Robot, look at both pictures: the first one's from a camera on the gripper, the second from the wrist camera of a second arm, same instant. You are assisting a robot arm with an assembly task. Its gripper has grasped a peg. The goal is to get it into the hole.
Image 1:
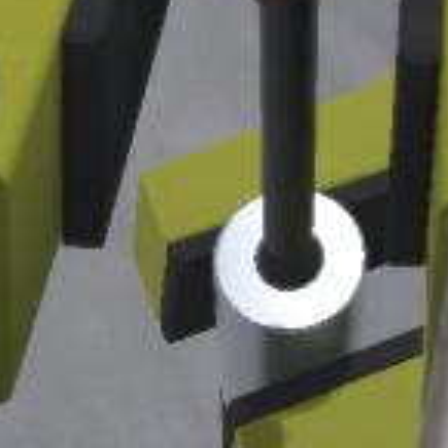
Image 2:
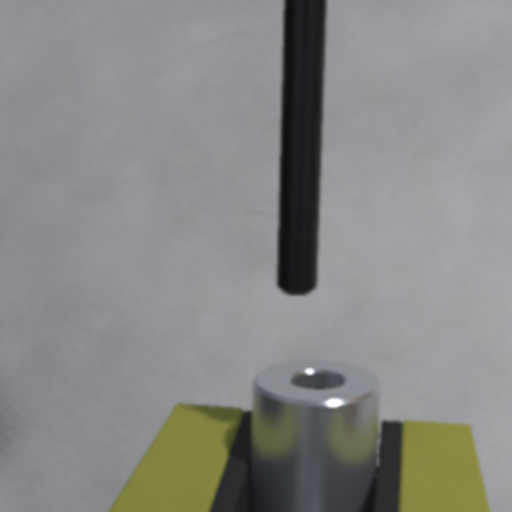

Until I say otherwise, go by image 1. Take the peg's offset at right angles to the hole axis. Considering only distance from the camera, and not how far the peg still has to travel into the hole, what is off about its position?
It is too close to the camera
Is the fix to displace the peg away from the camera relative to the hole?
Yes
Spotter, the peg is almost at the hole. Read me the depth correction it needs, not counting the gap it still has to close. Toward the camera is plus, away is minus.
-2.9 mm
